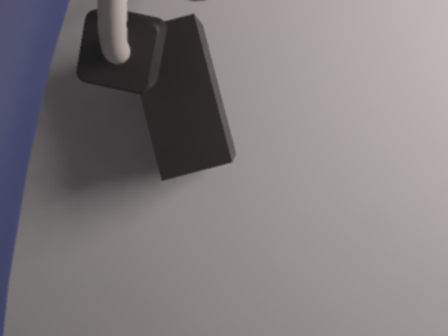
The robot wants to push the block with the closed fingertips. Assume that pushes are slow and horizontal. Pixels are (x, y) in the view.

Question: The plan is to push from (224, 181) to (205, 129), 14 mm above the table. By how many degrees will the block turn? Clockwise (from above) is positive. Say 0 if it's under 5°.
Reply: 0
